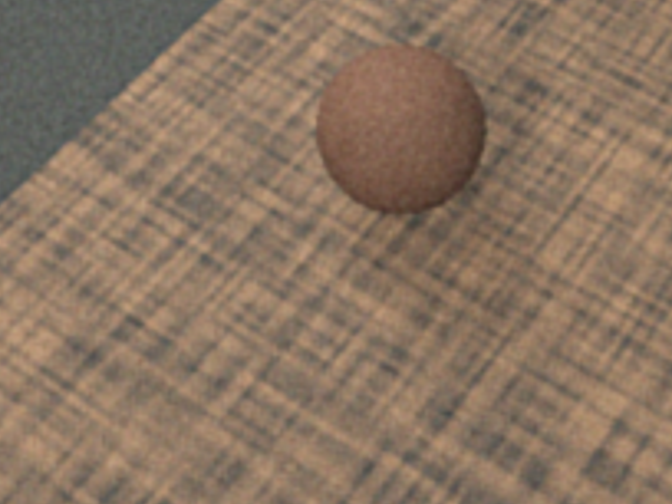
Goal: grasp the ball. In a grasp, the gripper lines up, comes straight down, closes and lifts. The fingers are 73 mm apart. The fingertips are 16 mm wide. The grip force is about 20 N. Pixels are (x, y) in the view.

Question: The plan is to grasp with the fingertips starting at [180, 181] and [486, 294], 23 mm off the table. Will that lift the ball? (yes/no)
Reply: no
